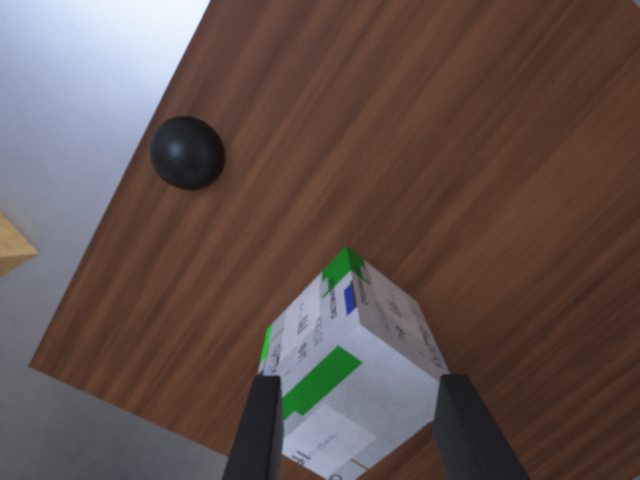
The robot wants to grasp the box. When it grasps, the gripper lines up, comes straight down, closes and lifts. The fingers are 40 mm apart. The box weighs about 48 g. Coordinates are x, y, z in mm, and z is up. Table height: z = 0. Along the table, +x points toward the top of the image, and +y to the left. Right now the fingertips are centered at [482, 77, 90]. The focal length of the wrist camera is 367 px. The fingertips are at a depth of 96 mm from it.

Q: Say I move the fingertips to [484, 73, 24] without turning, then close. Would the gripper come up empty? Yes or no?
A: Yes

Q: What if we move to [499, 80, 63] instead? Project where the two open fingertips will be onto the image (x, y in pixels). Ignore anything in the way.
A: [279, 296] and [408, 295]
